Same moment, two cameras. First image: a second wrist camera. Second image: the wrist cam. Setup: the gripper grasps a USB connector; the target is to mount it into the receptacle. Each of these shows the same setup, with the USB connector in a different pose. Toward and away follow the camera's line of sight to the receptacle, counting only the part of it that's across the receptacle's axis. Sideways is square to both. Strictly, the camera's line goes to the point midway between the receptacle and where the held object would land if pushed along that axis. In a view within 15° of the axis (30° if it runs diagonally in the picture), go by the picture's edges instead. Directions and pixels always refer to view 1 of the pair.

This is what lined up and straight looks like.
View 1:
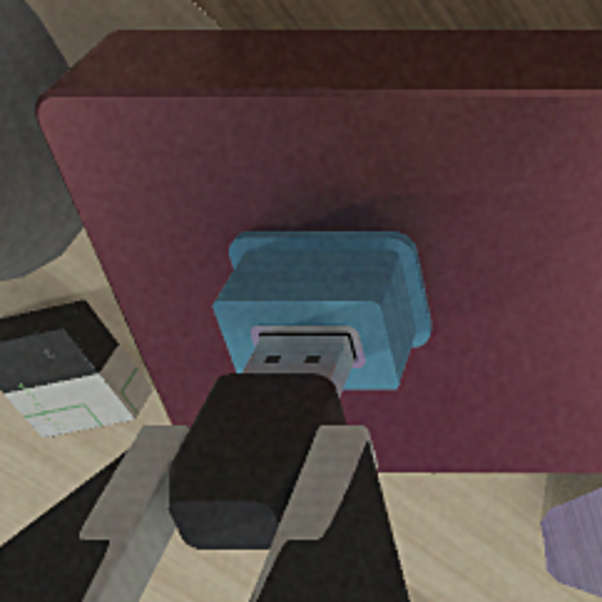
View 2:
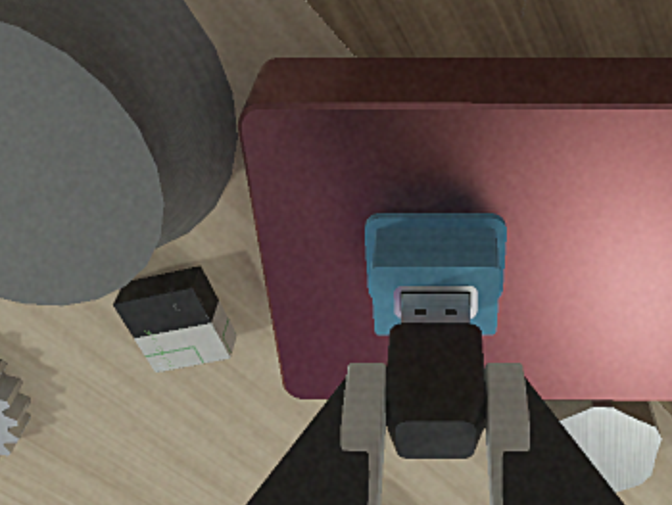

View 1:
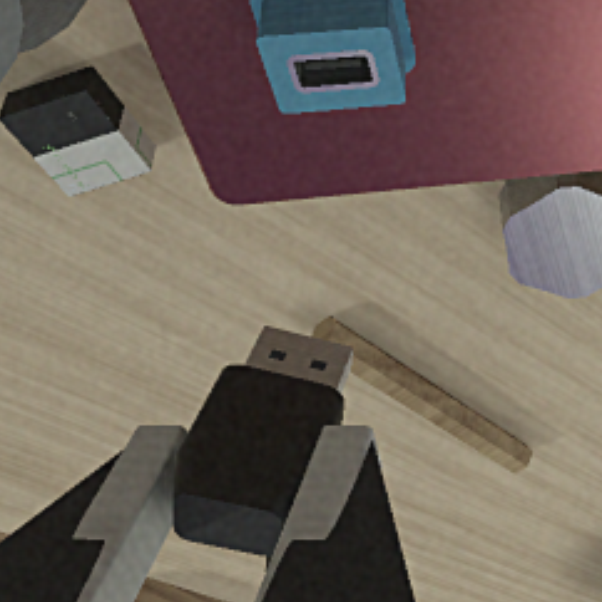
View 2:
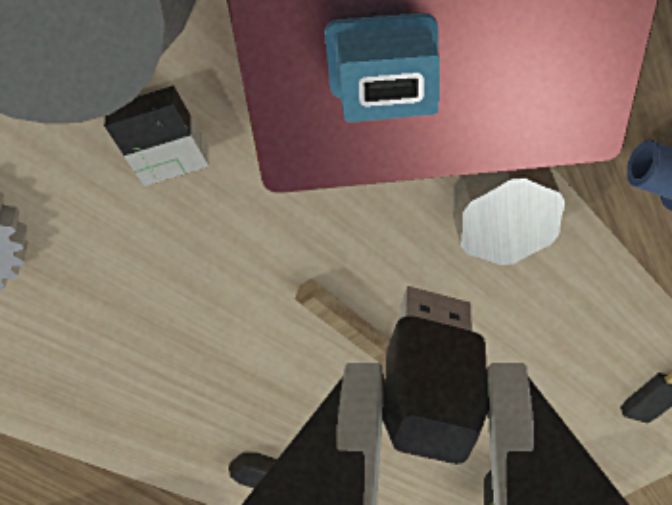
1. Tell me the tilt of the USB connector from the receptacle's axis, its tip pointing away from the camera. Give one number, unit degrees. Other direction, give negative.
7
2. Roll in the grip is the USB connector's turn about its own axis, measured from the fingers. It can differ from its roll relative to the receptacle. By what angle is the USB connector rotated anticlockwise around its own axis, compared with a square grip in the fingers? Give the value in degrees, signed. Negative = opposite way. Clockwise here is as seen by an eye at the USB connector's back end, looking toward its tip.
-18
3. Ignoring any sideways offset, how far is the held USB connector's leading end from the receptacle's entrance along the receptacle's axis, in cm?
6.8 cm

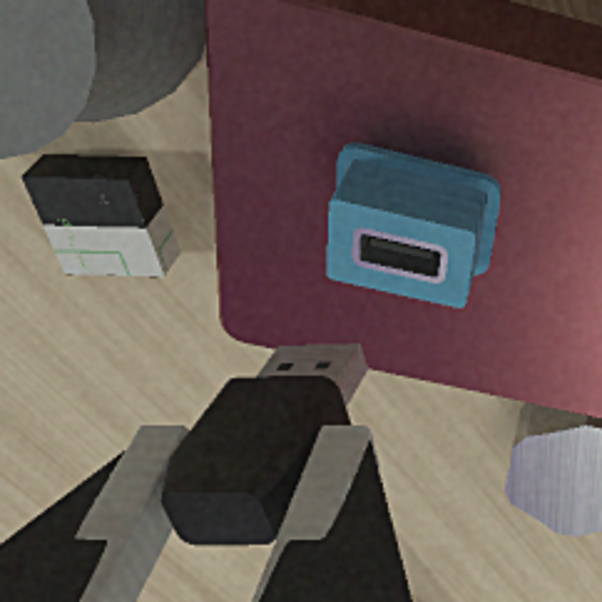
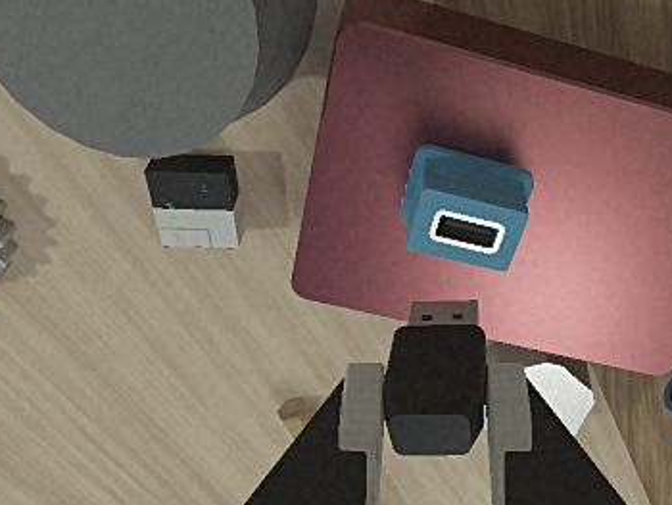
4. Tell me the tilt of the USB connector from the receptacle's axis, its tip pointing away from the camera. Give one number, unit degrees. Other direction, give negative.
3
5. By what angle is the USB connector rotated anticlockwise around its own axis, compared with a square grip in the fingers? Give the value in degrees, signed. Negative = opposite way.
4
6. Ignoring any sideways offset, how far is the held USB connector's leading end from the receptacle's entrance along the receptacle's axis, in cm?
2.8 cm
